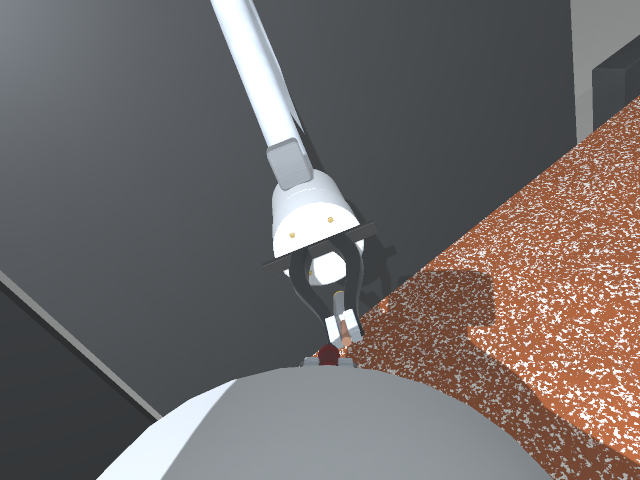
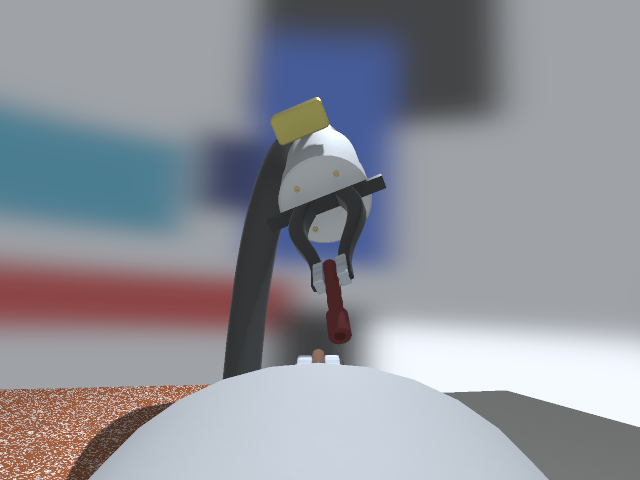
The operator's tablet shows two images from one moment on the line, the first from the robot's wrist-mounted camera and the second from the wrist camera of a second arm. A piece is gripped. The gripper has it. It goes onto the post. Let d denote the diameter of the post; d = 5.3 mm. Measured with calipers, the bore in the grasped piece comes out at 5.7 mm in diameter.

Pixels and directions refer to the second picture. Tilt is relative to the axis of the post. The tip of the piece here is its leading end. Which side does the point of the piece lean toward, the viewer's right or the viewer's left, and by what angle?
The viewer's right, 3.5°

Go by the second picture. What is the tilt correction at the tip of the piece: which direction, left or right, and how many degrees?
Left, 3.5°

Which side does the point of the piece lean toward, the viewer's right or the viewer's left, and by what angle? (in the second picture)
The viewer's right, 3.5°

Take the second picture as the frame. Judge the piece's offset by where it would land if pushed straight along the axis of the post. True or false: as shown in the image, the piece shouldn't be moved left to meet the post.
False

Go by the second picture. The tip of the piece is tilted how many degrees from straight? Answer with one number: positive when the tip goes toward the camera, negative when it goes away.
-10.7°
